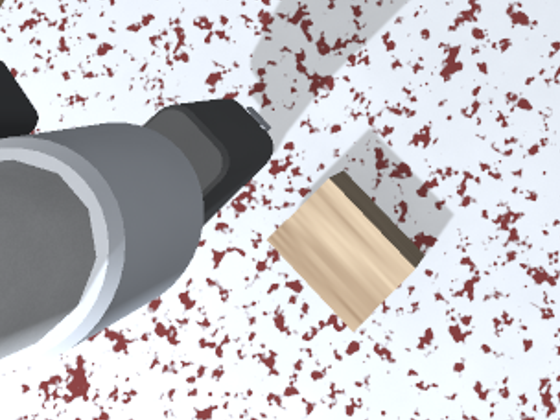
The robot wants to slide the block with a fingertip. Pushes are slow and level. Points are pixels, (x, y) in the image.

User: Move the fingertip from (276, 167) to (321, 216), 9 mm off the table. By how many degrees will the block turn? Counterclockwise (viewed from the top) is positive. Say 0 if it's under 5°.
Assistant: 0
